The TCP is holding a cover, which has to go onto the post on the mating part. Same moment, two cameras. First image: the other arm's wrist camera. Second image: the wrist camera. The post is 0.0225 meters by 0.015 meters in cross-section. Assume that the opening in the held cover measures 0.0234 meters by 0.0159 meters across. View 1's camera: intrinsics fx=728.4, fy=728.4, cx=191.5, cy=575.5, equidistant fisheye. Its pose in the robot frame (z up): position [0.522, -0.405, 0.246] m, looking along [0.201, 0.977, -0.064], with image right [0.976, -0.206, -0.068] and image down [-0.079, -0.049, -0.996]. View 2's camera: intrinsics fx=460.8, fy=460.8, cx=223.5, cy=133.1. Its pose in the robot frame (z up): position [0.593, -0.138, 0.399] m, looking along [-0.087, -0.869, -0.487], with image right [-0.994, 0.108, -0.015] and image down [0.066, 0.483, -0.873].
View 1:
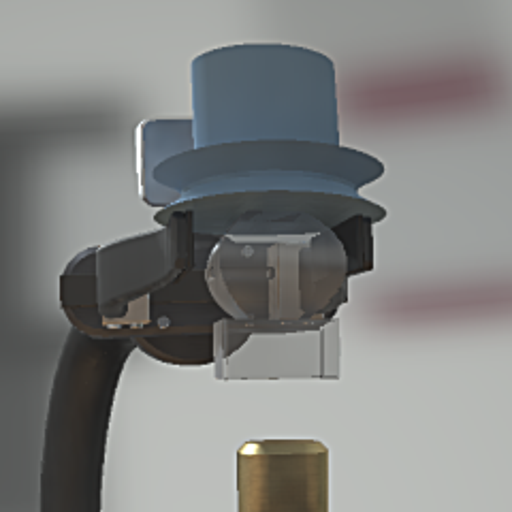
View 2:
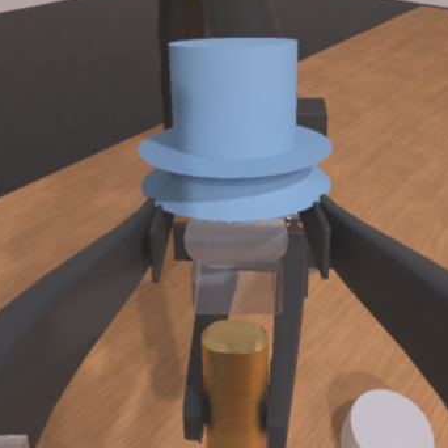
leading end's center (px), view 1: [275, 378]
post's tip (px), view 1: [282, 441]
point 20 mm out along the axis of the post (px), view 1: [281, 359]
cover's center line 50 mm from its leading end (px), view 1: [268, 176]
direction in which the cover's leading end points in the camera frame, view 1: [0.03, 0.96, 0.29]
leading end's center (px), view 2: [237, 294]
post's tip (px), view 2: [234, 331]
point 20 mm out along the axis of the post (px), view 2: [233, 279]
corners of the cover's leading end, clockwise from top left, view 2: [197, 276], [277, 276], [283, 314], [192, 314]
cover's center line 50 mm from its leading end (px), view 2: [234, 146]
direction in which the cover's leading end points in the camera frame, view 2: [0.02, 0.96, 0.28]
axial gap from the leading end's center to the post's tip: 15 mm
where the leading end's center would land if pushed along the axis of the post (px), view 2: [238, 334]
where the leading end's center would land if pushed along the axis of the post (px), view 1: [276, 441]
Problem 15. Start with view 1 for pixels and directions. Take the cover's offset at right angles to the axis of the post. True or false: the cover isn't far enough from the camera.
False
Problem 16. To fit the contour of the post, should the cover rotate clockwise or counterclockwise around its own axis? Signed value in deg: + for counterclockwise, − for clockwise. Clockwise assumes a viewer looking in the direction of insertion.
-3
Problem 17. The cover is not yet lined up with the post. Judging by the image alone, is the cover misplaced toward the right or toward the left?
Toward the left
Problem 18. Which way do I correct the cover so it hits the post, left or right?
right
